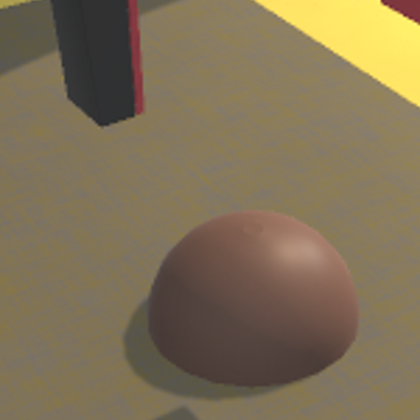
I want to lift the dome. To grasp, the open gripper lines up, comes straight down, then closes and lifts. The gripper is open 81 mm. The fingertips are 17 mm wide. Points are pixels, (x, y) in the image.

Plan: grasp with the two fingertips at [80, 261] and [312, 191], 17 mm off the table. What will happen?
It slips out as the fingers close.
